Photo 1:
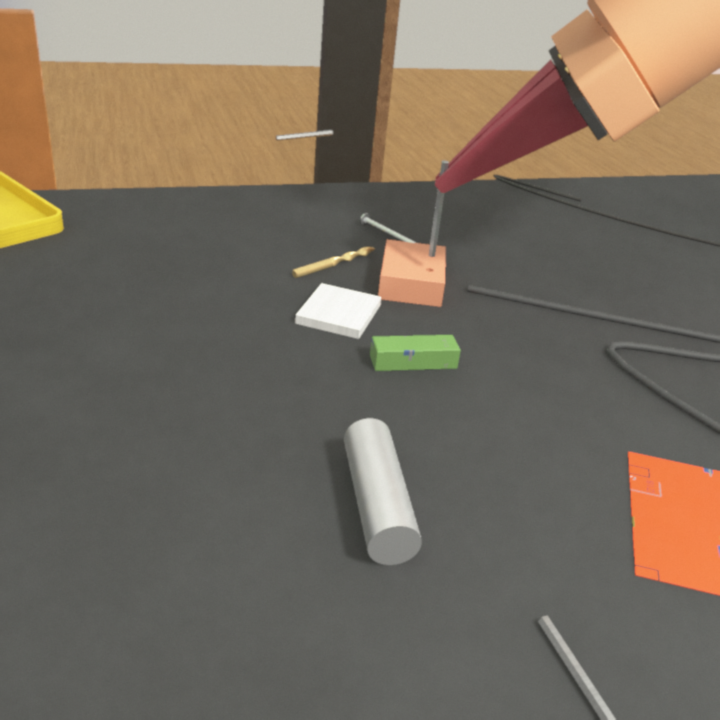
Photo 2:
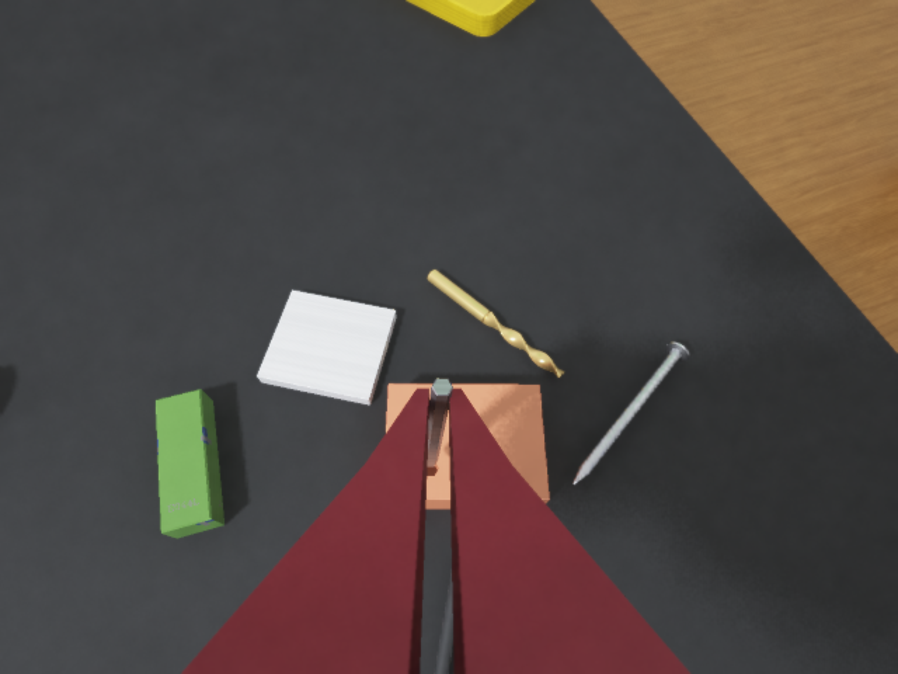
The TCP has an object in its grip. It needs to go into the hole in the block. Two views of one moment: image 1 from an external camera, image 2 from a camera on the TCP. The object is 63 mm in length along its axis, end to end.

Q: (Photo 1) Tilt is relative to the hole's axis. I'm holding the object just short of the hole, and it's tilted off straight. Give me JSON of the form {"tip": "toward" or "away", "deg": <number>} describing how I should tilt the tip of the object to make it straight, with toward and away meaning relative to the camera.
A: {"tip": "away", "deg": 3}
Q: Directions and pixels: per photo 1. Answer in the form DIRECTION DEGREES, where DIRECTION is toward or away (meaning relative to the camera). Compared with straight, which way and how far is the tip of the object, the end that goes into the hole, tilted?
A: toward 3
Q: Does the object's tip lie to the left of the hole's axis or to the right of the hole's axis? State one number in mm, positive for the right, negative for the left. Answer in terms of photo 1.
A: 0.0
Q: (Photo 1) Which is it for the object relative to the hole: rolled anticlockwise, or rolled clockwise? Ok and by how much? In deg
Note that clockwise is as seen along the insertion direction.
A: 0°
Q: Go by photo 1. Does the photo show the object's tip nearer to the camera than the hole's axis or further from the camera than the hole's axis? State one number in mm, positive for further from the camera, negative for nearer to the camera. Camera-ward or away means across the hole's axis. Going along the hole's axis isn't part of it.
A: 0.0
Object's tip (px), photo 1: [431, 256]
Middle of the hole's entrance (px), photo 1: [429, 269]
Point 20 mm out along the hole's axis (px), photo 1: [433, 242]
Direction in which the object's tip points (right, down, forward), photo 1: [-0.09, 0.86, 0.50]
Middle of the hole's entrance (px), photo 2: [430, 468]
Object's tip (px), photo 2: [430, 460]
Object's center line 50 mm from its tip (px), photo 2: [439, 406]
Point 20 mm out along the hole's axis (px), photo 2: [429, 452]
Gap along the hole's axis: 10.1 mm
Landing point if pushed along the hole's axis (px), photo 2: [430, 468]
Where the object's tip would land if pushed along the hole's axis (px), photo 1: [429, 269]
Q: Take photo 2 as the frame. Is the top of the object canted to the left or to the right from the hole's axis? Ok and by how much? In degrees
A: Right, 3°
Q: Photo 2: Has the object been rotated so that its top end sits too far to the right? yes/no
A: yes
